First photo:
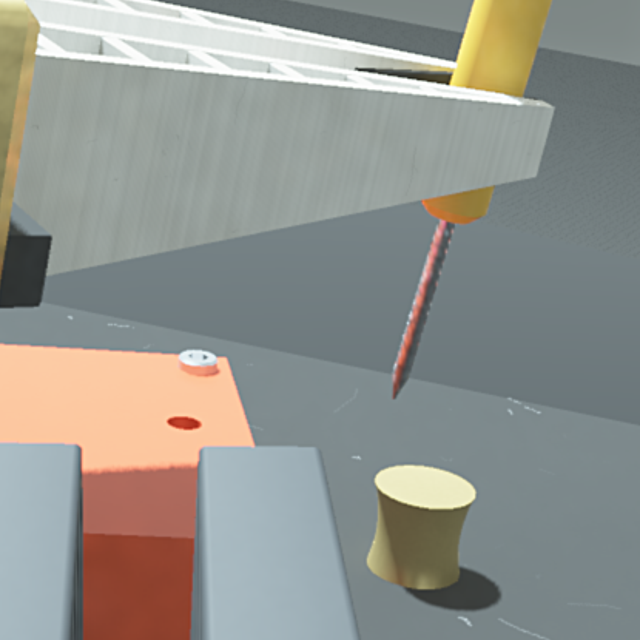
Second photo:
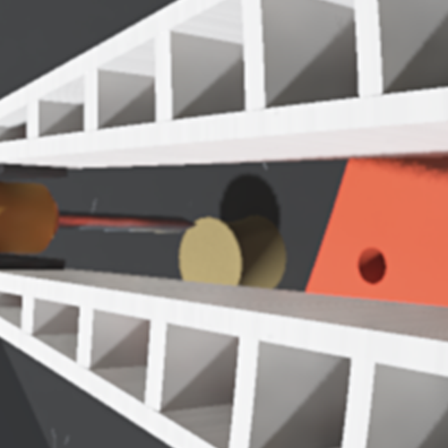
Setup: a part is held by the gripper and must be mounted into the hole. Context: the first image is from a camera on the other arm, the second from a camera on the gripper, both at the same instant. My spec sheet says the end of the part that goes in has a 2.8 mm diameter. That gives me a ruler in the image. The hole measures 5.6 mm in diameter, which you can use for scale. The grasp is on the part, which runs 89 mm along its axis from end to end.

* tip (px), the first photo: (393, 398)
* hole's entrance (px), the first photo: (184, 423)
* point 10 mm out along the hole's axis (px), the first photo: (190, 363)
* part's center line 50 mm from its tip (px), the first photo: (481, 107)
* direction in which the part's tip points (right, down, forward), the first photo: [-0.23, 0.91, 0.35]
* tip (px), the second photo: (196, 225)
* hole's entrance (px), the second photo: (372, 265)
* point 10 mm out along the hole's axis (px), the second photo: (336, 272)
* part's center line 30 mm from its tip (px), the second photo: (58, 219)
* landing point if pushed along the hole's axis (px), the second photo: (204, 224)
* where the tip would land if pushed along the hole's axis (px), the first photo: (392, 410)
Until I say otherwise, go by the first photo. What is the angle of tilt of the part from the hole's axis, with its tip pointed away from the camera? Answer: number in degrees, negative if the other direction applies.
+1
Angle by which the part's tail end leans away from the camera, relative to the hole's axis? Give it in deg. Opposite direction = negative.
-1
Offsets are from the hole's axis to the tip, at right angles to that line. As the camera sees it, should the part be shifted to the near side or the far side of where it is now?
the near side
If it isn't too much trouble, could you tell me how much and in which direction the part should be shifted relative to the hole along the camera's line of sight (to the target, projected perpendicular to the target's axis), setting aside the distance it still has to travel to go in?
16.8 mm toward the camera
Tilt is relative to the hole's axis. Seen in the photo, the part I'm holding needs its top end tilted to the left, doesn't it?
Yes
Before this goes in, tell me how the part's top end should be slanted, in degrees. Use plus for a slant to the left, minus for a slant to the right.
+8°
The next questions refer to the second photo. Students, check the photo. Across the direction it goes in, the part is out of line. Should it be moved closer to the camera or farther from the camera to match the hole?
Closer
